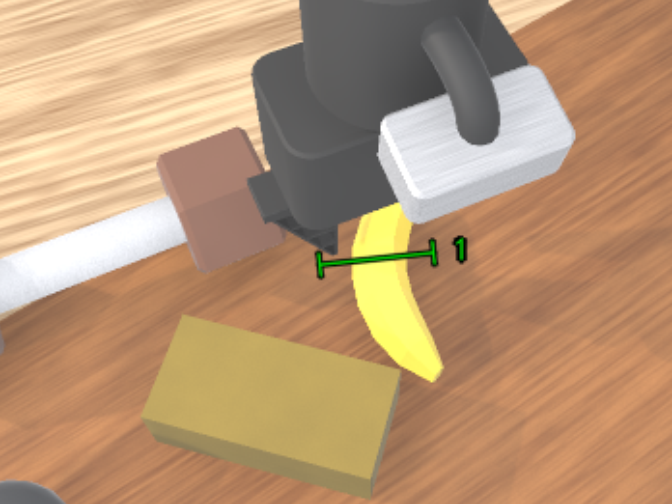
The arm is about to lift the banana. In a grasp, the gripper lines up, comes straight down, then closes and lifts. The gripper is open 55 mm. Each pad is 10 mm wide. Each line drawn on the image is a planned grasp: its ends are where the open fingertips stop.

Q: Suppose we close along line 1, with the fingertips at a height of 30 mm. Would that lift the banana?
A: No
